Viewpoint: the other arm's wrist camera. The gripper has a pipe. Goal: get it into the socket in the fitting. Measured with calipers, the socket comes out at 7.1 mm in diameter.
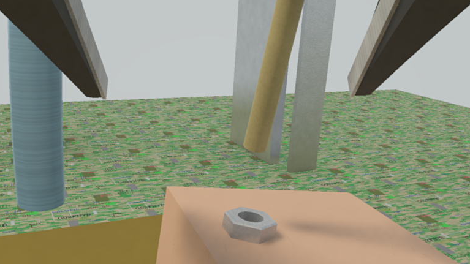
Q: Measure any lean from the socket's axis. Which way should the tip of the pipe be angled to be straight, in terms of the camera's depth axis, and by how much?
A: Toward the camera, 12°

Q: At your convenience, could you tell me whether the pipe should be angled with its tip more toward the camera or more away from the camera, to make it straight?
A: Toward

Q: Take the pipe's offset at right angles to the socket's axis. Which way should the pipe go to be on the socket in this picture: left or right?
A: right

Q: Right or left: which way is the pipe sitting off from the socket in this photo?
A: left

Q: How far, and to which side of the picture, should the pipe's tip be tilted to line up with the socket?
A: 3° to the right

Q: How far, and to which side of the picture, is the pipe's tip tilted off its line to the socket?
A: 3° to the left

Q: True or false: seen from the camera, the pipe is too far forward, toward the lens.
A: False
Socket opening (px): [250, 216]
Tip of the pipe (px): [254, 146]
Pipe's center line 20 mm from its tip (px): [272, 75]
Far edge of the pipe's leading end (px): [256, 142]
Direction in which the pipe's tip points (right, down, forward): [-0.17, 0.86, 0.48]
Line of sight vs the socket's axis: 68°
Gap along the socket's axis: 18.7 mm
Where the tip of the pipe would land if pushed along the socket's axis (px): [242, 211]
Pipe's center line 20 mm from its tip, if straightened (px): [269, 71]
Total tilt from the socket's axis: 13°
